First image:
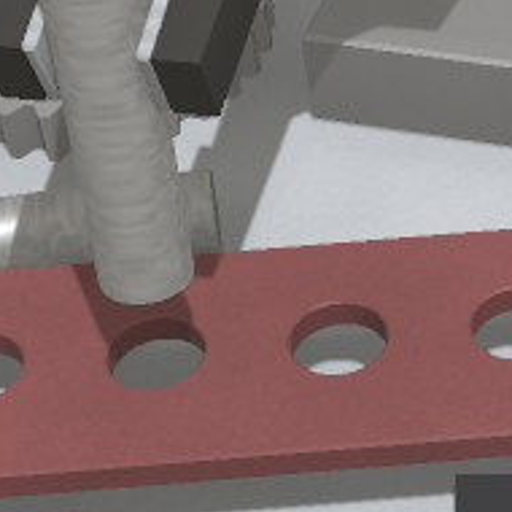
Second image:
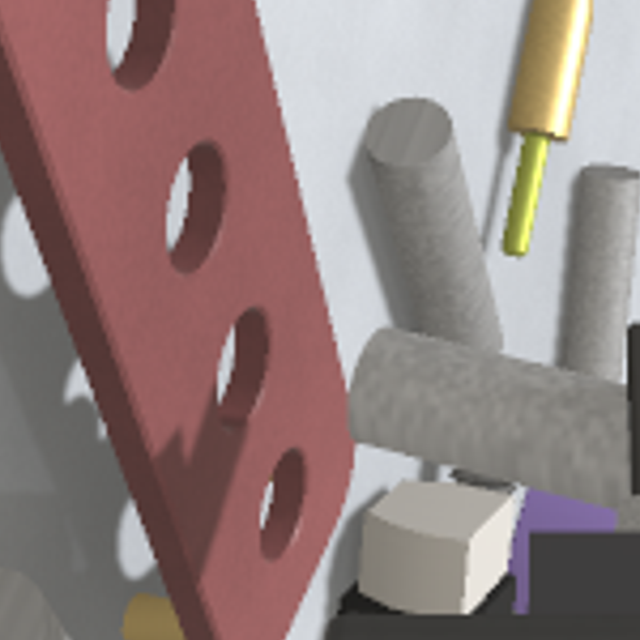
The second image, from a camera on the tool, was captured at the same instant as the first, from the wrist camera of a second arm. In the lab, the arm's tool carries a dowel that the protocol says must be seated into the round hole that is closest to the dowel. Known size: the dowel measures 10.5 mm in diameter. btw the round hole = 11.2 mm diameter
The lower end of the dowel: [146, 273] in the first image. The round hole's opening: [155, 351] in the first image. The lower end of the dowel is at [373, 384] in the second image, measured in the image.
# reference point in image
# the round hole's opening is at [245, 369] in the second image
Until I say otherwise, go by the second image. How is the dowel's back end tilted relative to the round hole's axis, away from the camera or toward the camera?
toward
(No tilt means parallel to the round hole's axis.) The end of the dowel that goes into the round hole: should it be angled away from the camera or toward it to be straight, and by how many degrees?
Toward the camera, 3.2°
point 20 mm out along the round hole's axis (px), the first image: [125, 221]
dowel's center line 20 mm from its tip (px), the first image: [118, 125]
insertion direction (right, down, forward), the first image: [0.06, 0.76, 0.65]
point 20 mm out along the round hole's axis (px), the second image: [455, 409]
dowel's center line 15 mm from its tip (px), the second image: [531, 424]
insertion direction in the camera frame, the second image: [-0.96, -0.16, 0.25]
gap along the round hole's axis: 0.0124 m
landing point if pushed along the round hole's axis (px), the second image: [244, 360]
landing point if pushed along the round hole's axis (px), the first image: [164, 352]
